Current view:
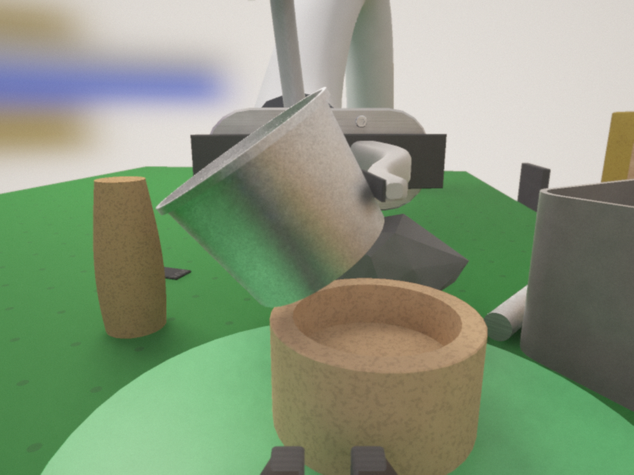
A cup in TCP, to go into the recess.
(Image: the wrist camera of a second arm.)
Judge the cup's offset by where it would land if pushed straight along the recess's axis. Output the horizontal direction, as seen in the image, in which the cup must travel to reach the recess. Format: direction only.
right
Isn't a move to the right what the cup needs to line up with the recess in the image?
Yes
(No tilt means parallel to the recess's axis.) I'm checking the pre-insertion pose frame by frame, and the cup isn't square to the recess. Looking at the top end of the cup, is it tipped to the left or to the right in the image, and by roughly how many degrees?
To the left, about 33°
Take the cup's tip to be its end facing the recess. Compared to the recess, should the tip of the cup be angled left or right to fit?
Left.
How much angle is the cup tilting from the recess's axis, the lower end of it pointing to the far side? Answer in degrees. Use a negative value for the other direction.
10
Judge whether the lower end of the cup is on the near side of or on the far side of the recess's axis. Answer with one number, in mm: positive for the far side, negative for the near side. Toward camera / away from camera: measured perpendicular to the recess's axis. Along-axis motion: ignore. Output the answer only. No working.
-3
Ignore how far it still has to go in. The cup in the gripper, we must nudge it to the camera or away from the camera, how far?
Away from the camera, 3 mm.
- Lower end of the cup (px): (318, 254)
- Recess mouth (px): (375, 314)
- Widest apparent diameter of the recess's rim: 169 px
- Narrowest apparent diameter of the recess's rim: 71 px
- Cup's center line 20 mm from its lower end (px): (278, 198)
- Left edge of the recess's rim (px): (293, 311)
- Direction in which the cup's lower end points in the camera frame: [0.55, 0.77, 0.31]
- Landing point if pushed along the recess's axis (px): (318, 316)
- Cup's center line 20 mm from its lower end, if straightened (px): (318, 184)
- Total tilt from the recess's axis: 34°
